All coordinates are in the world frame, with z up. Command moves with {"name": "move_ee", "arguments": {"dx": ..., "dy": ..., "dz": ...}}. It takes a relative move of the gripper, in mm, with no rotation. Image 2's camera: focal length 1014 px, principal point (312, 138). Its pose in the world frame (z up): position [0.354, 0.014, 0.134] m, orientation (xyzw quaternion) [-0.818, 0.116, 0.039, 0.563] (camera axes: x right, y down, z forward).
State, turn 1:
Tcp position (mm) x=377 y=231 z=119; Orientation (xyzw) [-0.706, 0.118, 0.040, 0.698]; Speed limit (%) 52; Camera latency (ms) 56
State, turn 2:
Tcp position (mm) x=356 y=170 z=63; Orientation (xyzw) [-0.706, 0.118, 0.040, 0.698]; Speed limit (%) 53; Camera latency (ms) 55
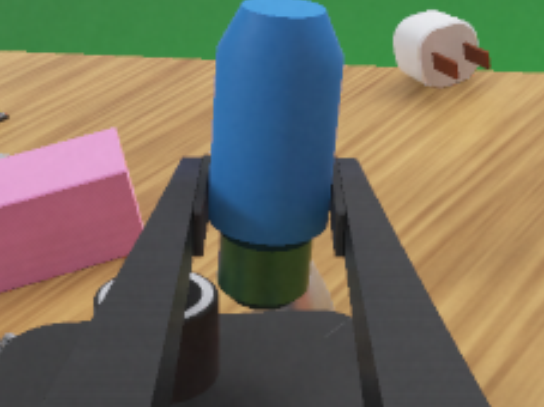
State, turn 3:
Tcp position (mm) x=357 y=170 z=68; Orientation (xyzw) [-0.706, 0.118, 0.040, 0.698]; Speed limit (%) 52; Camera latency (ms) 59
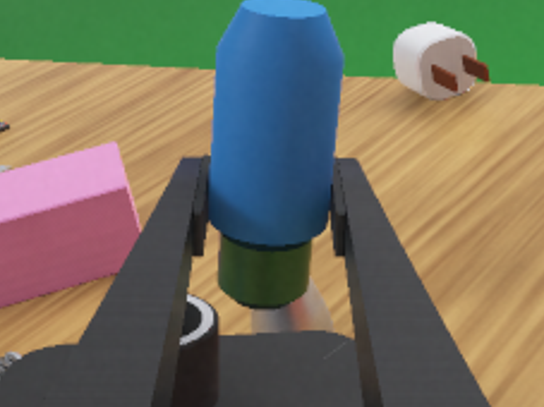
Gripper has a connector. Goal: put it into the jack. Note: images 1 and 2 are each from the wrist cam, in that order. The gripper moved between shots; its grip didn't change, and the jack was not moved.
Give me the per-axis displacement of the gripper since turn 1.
x=-20 y=-61 z=-51

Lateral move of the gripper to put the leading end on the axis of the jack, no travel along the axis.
{"name": "move_ee", "arguments": {"dx": -17, "dy": 6, "dz": 4}}

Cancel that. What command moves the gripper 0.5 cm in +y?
{"name": "move_ee", "arguments": {"dx": 0, "dy": 5, "dz": 0}}
